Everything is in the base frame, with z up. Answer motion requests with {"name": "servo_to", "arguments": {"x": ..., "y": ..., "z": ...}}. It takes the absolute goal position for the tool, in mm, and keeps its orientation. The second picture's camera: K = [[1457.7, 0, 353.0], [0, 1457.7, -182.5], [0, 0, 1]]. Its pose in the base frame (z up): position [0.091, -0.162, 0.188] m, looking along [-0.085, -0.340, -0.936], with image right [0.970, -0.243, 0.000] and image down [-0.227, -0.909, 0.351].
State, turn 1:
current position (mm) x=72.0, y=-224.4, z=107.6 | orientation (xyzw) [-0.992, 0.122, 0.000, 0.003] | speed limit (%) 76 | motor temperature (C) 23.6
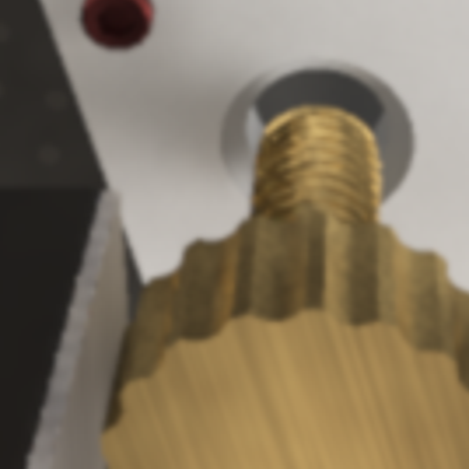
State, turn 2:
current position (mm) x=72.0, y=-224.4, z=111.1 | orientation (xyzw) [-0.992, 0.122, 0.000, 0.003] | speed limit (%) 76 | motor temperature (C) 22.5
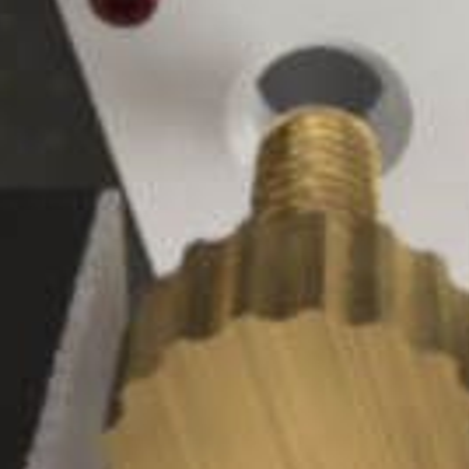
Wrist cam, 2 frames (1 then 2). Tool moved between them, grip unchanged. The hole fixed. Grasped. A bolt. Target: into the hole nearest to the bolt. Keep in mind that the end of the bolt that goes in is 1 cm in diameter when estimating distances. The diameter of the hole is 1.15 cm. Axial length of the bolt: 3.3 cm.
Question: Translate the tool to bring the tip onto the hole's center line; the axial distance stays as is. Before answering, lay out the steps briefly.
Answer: Now at x=72.0, y=-224.4, z=111.1
Move by x=0.0, y=0.2, z=0.0
x: 72.0 + 0.0 = 72.0
y: -224.4 + 0.2 = -224.2
z: 111.1 + 0.0 = 111.1
Answer: {"name": "servo_to", "arguments": {"x": 72.0, "y": -224.2, "z": 111.1}}
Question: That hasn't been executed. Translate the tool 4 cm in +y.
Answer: {"name": "servo_to", "arguments": {"x": 72.0, "y": -184.4, "z": 111.1}}
